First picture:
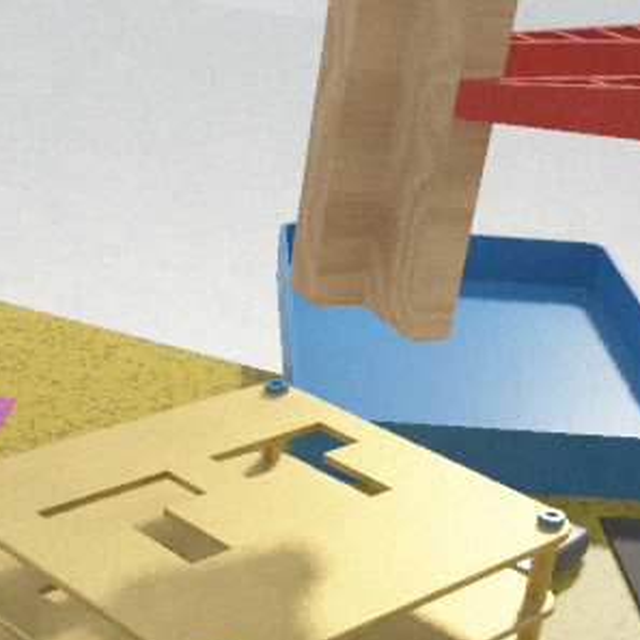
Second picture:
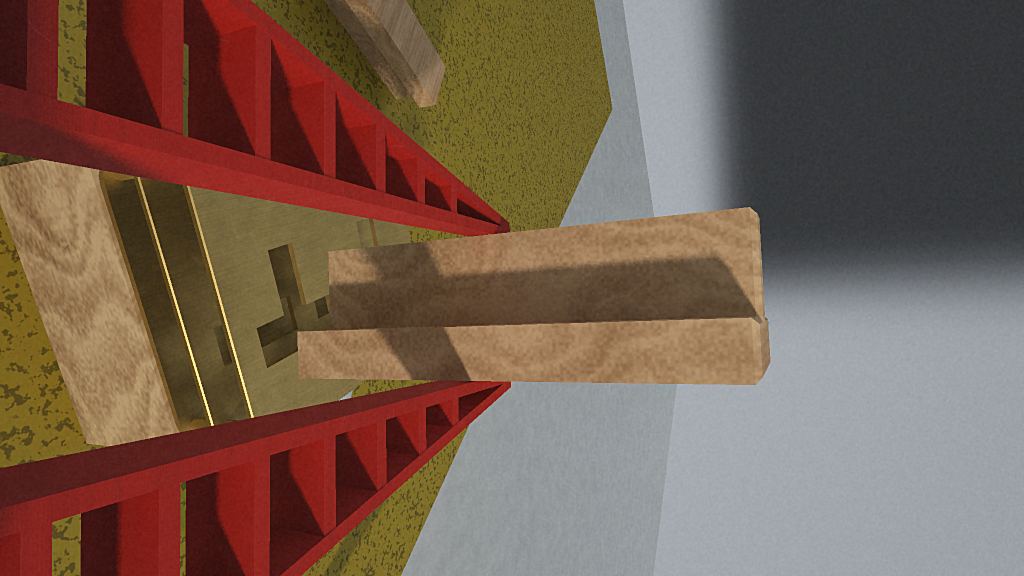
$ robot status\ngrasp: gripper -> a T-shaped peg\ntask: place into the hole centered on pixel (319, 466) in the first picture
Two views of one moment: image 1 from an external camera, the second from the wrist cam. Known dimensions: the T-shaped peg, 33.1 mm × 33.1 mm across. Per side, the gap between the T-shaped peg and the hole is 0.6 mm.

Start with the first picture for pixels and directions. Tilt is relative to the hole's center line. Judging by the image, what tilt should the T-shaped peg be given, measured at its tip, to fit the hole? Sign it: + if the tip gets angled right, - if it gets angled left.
3°
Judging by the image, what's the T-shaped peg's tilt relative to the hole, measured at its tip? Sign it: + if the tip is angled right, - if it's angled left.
-3°
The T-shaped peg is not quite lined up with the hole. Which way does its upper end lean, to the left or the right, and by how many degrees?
To the right, 3°
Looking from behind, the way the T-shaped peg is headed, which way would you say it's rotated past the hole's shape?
Clockwise.
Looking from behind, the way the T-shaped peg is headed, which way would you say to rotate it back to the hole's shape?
Counterclockwise.
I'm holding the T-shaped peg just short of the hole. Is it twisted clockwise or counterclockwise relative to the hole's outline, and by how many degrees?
Clockwise, 18 degrees.
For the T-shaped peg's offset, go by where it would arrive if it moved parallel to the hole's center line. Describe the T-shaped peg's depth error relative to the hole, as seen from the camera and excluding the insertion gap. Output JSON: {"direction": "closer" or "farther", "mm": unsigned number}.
{"direction": "farther", "mm": 12}
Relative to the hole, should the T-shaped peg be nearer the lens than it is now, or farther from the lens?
Nearer
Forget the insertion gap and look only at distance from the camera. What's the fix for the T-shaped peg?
Move it toward the camera.
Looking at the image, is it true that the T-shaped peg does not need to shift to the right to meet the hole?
Yes
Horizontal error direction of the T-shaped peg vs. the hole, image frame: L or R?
R
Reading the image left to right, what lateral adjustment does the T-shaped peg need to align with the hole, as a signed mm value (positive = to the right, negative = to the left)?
-11 mm
